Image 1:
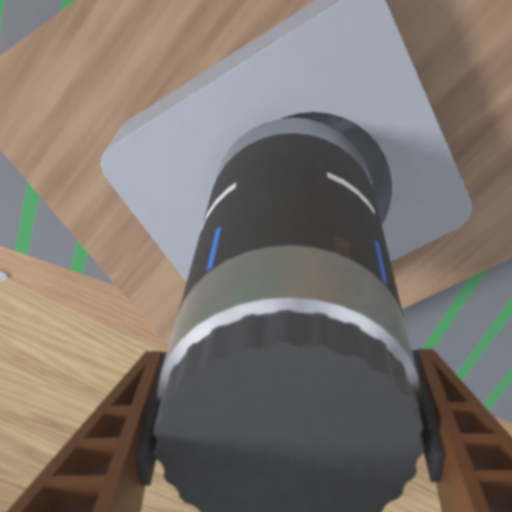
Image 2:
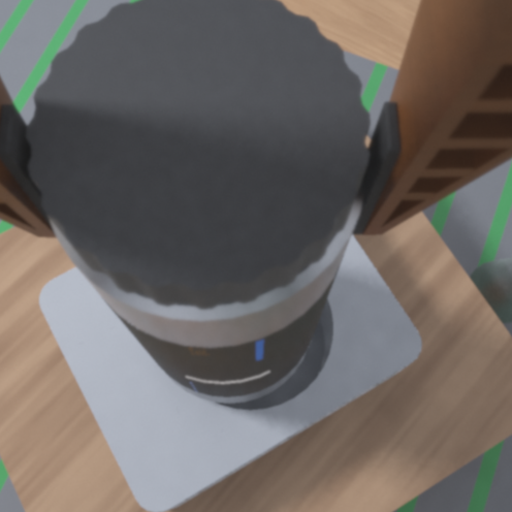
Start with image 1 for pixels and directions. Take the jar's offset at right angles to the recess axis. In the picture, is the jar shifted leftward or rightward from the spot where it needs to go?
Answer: It's shifted leftward.
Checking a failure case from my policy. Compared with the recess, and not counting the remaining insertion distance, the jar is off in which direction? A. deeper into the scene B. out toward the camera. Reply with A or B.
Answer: B
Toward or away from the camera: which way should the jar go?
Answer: Away from the camera
